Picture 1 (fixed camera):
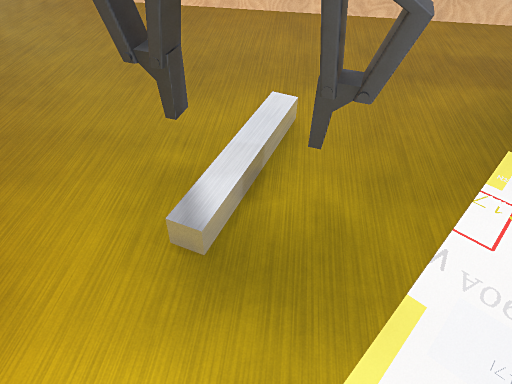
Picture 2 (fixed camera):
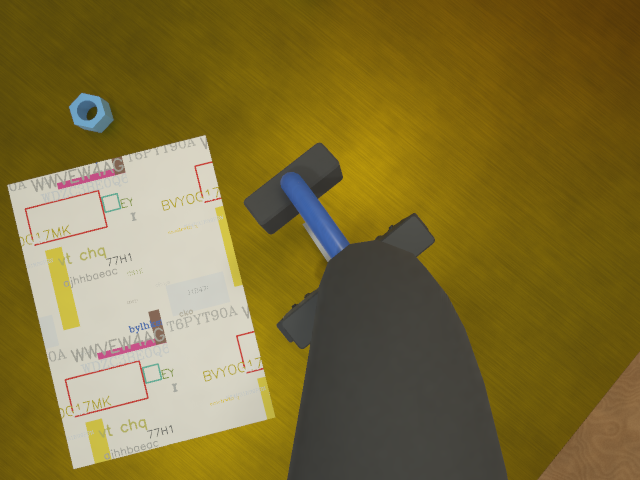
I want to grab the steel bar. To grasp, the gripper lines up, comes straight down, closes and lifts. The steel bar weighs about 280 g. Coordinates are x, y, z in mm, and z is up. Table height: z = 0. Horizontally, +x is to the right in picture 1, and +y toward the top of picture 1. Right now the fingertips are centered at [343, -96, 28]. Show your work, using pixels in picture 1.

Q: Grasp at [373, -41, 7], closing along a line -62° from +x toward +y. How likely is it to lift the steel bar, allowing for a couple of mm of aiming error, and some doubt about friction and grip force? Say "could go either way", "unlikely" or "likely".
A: Open fingertips: [265, 86] and [322, 134]
Their height above the table: 7 mm
Way in: clear.
The fingers overlap it by 9 mm from their tips.
They meet a corner or a slope.
That's too steep for friction to hold.
Answer: unlikely
